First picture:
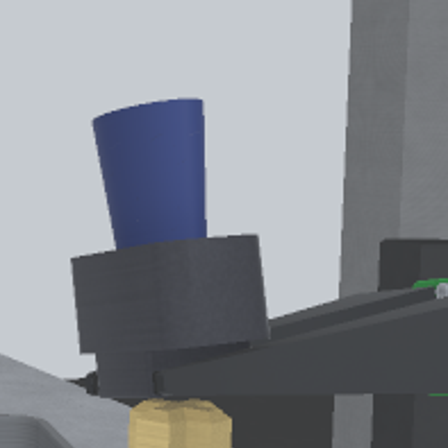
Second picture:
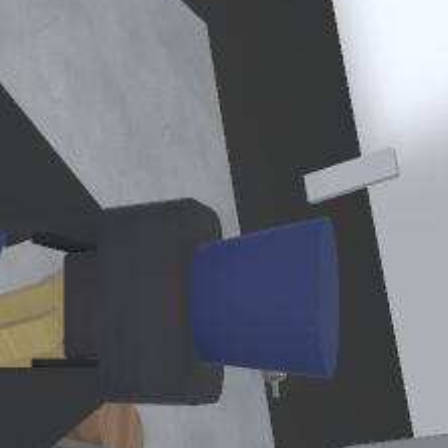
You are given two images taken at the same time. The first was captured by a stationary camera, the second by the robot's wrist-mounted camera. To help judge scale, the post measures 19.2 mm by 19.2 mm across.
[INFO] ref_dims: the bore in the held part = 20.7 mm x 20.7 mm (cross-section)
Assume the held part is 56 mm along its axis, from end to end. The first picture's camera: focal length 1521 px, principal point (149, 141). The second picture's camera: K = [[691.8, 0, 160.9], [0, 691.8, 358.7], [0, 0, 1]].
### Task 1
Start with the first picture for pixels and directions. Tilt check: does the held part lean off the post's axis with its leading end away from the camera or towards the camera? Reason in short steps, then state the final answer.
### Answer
If it were straight, the held part would be seen about 80° from end-on
It's seen about 87° from end-on
Its back end leans 87 - 80 = 7° away from the camera, so its leading end points towards the camera
Answer: towards

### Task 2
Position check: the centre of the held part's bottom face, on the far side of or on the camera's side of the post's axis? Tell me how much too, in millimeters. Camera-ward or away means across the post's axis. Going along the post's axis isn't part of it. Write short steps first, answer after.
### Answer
The first picture: leading end at (176, 391), post at (180, 404)
The second picture: leading end at (91, 309), post at (77, 315)
Let g be the gap along the axis, d the offset away from the first picture's camera, and s the offset to the right in the first picture
s ≈ -1.0 mm
In the first picture it looks 2.5 mm out along the axis: 0.98 g + 0.18 d = 2.5
In the second picture it looks -0.4 mm across the axis (down is positive): 0.73 d - 0.68 s = -0.4
Solving: g = 2.8 mm, d = -1.5 mm
Answer: 1.5 mm to the camera's side

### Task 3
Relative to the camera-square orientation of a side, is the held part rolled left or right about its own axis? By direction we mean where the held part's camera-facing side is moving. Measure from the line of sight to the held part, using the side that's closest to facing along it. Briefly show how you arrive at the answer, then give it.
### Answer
Across its leading end, its midline runs from (123, 398) to (226, 384)
Square to the camera, that would run from (116, 397) to (235, 385)
So it's rolled about 29° right
Answer: right

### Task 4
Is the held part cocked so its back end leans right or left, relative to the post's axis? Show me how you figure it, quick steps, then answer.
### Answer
Leading end at (176, 391)
50 mm back along its center line: (149, 142)
If it were straight, that would be at (187, 139)
The difference has a component of 37.5 px left
At about 5.02 px/mm, that's 37.5 / 5.02 = 7.5 mm
Its back end leans asin(7.5 / 50) = 9° that way, so its leading end points right
Answer: left

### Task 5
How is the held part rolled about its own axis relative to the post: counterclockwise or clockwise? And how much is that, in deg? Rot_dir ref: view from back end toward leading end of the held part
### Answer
27° clockwise

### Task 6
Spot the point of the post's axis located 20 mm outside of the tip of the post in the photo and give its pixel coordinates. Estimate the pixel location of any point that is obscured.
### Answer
(185, 304)

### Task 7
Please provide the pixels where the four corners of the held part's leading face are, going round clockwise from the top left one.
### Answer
(96, 398), (197, 384), (258, 384), (152, 398)

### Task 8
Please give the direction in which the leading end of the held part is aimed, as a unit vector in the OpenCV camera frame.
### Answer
[0.10, 0.99, -0.11]

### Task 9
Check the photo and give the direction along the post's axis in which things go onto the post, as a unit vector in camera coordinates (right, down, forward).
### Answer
[-0.04, 1.00, 0.01]

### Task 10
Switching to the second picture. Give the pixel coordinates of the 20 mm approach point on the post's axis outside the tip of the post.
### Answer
(148, 295)

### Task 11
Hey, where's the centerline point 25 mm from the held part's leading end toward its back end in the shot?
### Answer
(187, 304)

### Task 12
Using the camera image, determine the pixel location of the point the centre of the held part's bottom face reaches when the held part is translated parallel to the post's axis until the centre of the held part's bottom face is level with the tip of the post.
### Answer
(81, 312)

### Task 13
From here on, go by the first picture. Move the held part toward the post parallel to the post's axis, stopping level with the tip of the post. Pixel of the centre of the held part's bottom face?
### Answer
(175, 405)

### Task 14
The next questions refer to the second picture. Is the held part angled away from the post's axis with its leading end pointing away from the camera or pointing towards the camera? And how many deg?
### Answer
2° towards
